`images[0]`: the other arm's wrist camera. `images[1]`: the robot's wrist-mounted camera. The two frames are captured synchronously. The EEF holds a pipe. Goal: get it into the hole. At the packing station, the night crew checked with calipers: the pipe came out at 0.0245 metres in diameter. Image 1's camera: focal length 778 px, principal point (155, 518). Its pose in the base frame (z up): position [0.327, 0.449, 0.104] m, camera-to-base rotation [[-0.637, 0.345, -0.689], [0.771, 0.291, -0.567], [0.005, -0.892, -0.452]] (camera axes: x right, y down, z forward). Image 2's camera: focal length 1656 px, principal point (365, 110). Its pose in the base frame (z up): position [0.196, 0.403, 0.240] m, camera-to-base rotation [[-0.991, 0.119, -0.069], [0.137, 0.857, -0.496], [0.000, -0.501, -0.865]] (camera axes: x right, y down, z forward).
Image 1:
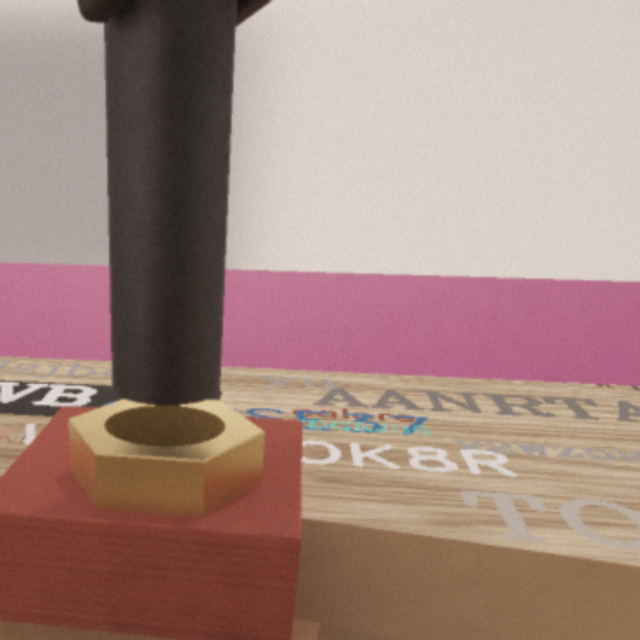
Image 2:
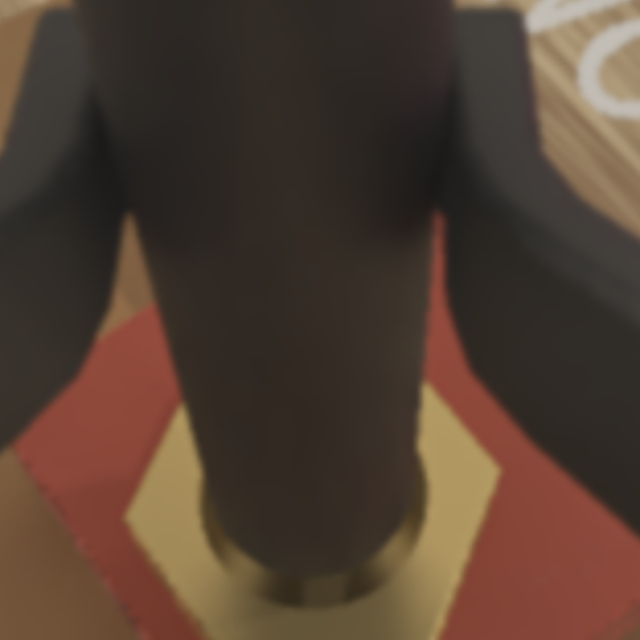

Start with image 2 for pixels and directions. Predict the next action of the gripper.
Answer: It's lined up and straight, so push it straight in.
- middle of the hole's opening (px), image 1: (164, 424)
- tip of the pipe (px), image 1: (166, 388)
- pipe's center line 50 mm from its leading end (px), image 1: (168, 142)
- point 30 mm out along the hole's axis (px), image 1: (166, 291)
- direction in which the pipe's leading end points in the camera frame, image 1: [0.00, 0.89, 0.45]
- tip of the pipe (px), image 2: (311, 472)
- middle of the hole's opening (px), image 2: (313, 492)
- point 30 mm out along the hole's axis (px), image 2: (305, 407)
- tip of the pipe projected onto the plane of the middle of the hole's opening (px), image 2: (313, 495)
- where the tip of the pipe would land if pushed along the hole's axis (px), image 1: (165, 424)

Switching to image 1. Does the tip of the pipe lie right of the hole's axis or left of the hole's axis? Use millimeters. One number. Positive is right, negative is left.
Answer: 0
